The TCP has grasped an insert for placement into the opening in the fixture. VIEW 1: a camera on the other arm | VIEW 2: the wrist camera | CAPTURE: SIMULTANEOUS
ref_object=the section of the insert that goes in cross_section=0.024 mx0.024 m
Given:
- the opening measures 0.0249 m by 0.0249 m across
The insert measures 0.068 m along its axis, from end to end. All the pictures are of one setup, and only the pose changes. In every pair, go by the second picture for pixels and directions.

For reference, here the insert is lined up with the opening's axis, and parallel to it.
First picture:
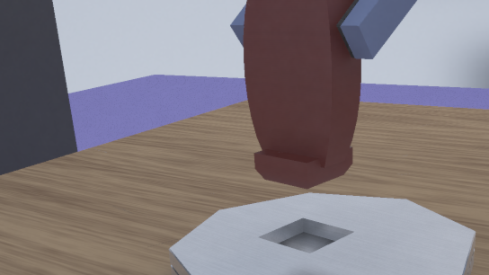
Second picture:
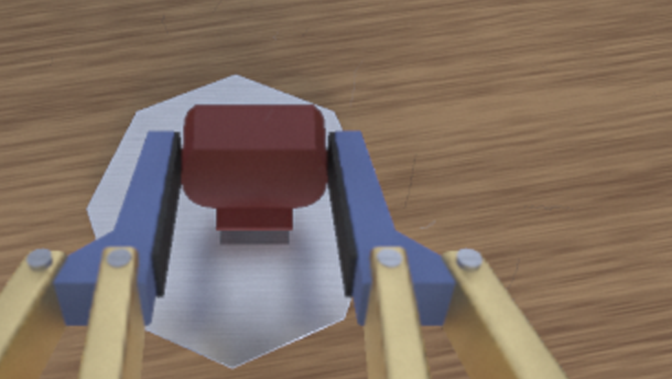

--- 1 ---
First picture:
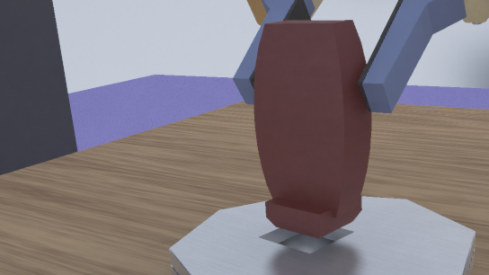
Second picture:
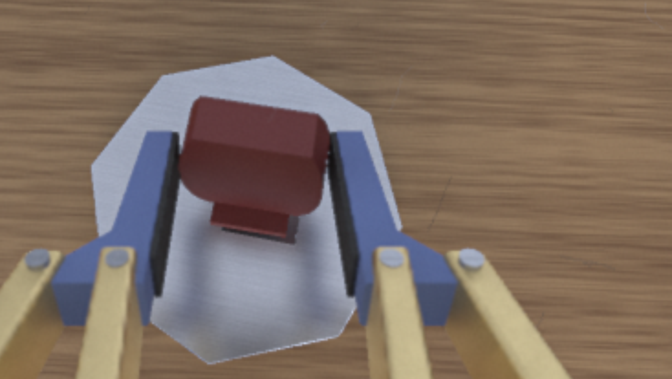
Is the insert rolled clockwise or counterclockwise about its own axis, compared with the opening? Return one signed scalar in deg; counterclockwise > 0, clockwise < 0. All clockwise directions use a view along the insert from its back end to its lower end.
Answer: 2
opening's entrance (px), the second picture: (265, 201)
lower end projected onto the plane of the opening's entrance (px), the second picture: (254, 200)
